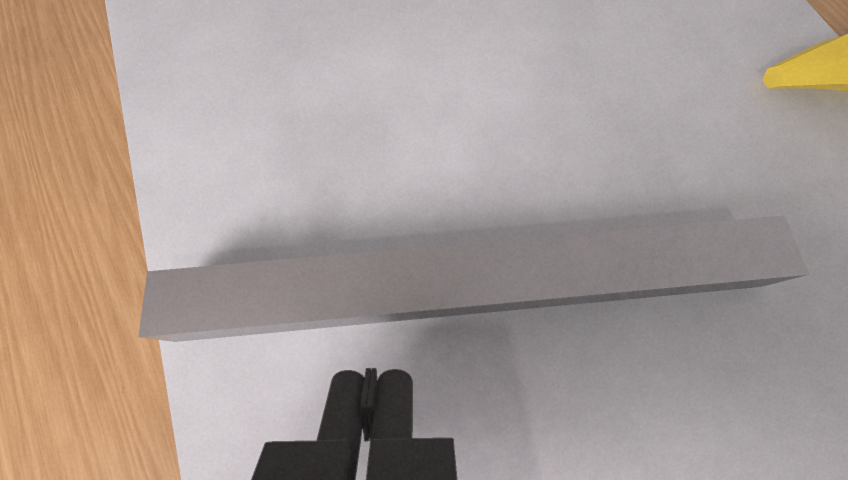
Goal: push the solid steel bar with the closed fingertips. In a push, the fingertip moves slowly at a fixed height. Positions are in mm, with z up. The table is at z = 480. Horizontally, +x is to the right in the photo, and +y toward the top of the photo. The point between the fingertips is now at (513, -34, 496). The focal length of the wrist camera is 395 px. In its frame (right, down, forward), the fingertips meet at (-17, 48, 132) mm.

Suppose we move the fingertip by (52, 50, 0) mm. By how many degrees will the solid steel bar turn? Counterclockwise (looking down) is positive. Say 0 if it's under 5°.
0

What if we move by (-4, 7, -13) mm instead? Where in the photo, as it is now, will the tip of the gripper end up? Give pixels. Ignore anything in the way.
(368, 363)

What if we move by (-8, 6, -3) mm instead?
(350, 365)
